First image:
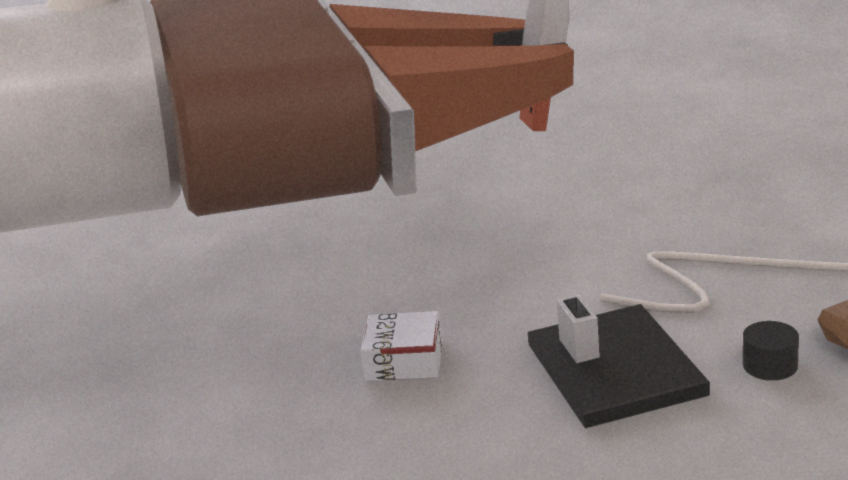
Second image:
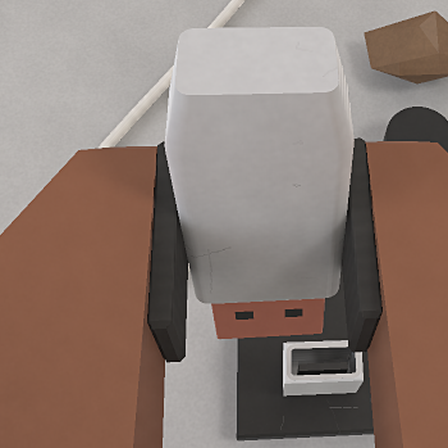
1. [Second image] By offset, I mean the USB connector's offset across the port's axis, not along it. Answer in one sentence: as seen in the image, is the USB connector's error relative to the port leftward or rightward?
Its error is leftward.
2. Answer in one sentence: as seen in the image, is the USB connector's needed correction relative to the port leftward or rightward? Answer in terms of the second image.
Its needed correction is rightward.
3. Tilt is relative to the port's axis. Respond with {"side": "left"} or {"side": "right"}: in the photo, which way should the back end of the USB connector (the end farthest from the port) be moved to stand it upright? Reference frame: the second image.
{"side": "right"}
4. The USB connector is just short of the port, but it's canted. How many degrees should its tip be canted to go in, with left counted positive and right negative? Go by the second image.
+2°
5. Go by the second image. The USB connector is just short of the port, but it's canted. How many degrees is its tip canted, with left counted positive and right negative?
-2°
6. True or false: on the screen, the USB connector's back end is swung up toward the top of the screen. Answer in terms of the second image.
True
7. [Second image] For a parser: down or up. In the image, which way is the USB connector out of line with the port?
down
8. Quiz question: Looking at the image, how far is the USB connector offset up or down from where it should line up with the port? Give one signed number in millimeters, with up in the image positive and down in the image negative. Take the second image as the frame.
-7 mm
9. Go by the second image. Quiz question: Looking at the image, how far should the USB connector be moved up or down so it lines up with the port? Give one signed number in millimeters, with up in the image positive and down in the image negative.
+7 mm
